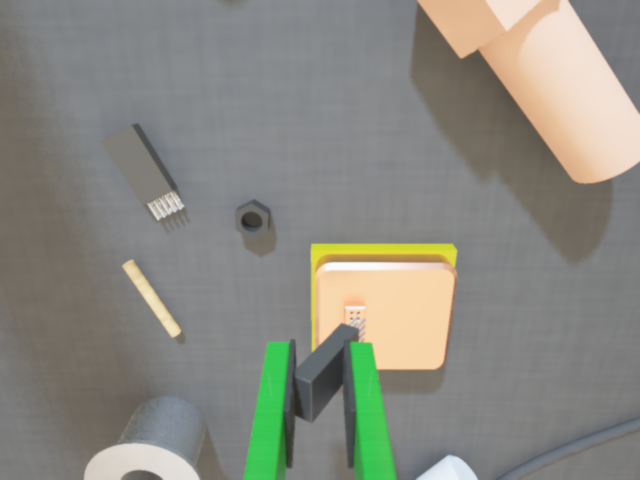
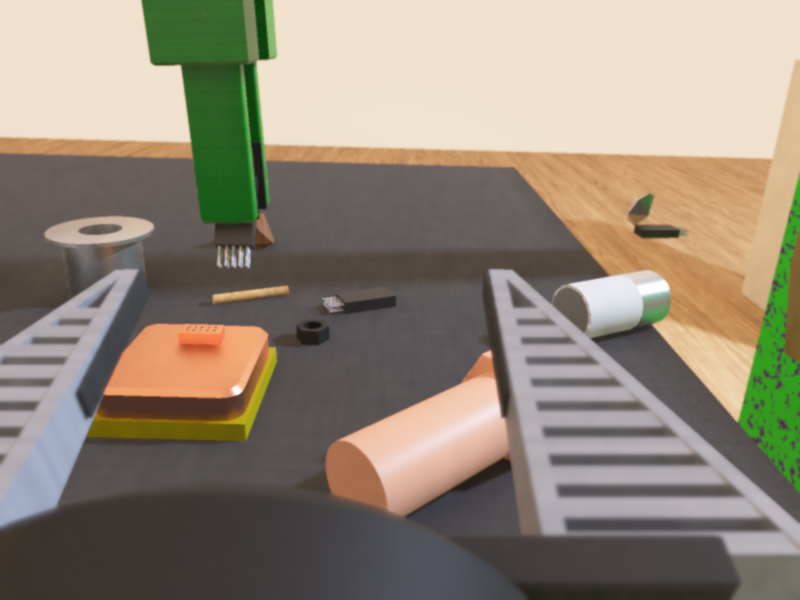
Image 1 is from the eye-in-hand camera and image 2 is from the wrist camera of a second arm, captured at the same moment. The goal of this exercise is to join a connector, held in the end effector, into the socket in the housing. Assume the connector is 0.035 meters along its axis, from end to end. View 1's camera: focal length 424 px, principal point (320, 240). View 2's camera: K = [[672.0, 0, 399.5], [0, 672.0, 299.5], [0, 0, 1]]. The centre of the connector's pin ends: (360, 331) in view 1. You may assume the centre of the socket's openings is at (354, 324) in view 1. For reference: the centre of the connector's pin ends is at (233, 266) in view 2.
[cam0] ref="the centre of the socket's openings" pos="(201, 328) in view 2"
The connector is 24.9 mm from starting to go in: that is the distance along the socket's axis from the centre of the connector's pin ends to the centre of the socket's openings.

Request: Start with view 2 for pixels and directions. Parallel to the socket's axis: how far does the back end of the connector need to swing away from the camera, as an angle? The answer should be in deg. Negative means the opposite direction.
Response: -30
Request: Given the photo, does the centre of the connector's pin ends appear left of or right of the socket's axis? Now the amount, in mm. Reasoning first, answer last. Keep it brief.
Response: Leading end at (233, 266), socket at (201, 328)
Gap along the axis ≈ 24.9 mm
Pushed straight in, it lands at (237, 328)
Its miss has a component of 36.2 px right
Scale that way ≈ 2.73 px/mm
Offset = 36.2 / 2.73 = 13.3 mm
Final answer: Right, 13.3 mm
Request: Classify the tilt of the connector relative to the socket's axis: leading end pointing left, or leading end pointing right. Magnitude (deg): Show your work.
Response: Leading end at (233, 266)
10 mm back along its center line: (234, 240)
If it were straight, that would be at (231, 240)
The difference has a component of 3.7 px right
At about 2.82 px/mm, that's 3.7 / 2.82 = 1.3 mm
Its back end leans asin(1.3 / 10) = 7° that way, so its leading end points left
Final answer: Left, 7°
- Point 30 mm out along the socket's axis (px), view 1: (361, 376)
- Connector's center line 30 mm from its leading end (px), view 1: (311, 388)
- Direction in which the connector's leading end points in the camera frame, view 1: [0.51, -0.33, 0.79]
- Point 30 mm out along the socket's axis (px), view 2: (194, 252)
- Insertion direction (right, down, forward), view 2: [-0.03, 0.93, 0.37]
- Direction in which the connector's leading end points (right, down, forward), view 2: [-0.02, 0.99, -0.16]
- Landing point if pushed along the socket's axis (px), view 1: (354, 293)
